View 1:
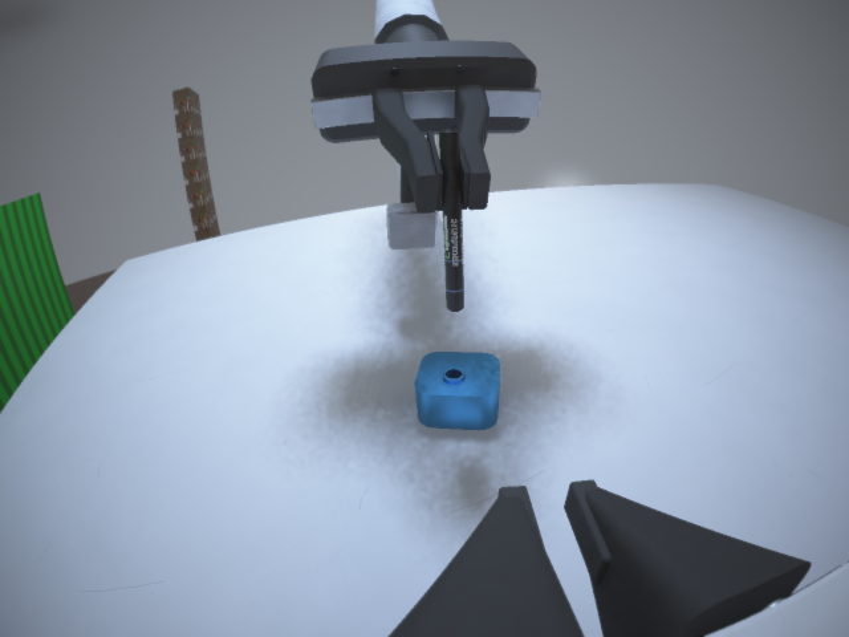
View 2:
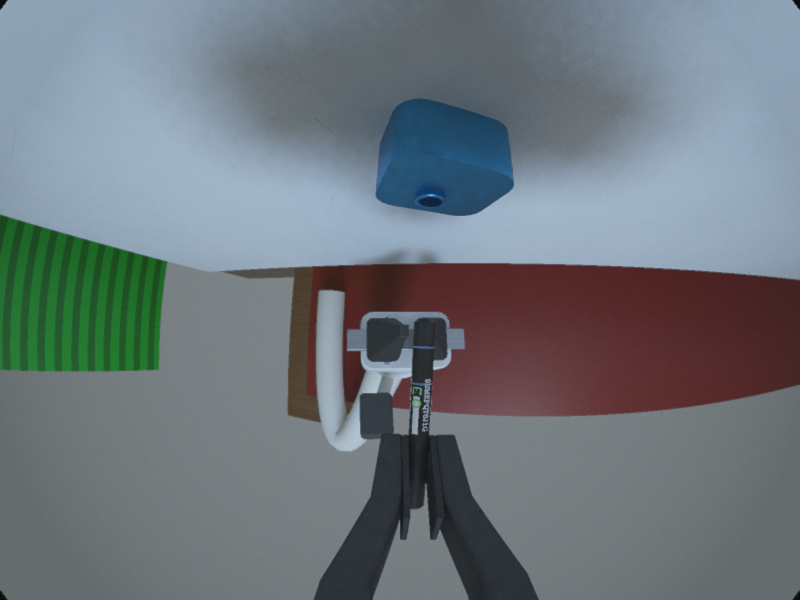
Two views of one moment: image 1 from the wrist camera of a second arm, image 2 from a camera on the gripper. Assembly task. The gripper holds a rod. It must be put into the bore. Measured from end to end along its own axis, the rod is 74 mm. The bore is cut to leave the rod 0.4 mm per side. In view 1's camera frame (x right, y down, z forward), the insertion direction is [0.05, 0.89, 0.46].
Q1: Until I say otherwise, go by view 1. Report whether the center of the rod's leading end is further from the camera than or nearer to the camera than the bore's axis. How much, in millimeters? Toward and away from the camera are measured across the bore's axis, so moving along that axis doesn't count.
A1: nearer, 9.8 mm

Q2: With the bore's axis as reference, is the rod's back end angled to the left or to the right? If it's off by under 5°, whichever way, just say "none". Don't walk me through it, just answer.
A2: none
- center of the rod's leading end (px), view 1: [455, 309]
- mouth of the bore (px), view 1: [453, 374]
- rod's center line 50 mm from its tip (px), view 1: [451, 192]
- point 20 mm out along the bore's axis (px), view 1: [452, 339]
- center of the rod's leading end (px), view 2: [424, 319]
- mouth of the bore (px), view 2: [430, 202]
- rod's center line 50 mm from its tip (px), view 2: [417, 452]
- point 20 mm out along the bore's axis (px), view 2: [429, 256]
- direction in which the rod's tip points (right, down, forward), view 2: [0.05, -0.99, 0.11]
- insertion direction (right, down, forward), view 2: [0.05, -0.99, 0.11]
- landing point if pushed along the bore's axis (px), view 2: [428, 212]
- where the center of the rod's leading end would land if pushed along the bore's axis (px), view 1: [457, 385]

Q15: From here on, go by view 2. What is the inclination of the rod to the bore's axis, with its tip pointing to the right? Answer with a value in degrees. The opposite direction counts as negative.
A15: 0

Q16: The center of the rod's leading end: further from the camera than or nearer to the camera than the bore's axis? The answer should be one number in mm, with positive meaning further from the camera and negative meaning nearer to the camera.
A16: 9.9

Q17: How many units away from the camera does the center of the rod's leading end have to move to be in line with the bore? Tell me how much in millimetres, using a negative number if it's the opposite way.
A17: -9.9
